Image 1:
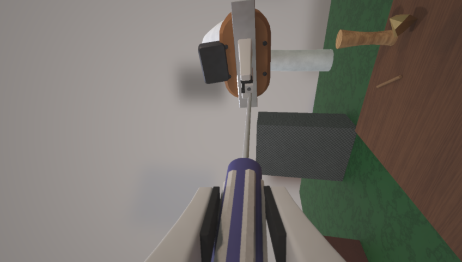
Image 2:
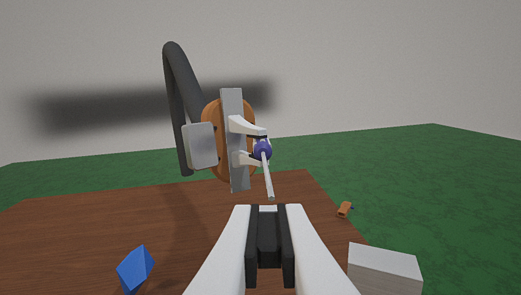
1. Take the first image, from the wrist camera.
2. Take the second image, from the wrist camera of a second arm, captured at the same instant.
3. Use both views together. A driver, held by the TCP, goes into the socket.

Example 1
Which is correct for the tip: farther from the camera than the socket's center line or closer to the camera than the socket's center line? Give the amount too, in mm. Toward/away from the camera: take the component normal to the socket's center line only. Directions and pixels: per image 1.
1.6 mm farther
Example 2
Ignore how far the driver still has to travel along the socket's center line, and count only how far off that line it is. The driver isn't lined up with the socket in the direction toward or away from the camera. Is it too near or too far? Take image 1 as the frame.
Too far
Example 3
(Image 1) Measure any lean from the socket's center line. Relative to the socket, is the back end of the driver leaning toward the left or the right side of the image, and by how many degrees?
Toward the left side, 2.4 degrees
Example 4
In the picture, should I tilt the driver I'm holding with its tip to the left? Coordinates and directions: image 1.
Yes
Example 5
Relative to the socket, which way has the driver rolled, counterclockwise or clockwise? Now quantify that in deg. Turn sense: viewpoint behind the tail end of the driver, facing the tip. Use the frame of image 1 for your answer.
Hard to tell from this view: somewhere between 27.0° clockwise and 3.0° counterclockwise. A closer look or another angle would help.
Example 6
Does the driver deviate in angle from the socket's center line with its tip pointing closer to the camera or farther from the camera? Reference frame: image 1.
farther
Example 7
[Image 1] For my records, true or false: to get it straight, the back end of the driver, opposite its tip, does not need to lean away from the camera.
False
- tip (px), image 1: (249,98)
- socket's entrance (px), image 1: (249,89)
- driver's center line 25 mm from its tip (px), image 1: (248,113)
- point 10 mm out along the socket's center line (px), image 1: (249,94)
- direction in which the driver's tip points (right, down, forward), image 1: [0.11, -0.53, 0.84]
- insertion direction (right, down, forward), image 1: [0.06, -0.58, 0.81]
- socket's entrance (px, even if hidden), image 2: (268,213)
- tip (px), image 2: (271,198)
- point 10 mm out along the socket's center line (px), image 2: (267,201)
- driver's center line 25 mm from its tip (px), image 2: (267,177)
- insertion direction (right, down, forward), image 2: [-0.02, 0.19, -0.98]
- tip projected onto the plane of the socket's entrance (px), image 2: (272,214)
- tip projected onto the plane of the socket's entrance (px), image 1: (249,91)
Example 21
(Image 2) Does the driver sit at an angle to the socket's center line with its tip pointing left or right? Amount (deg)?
3.3° right
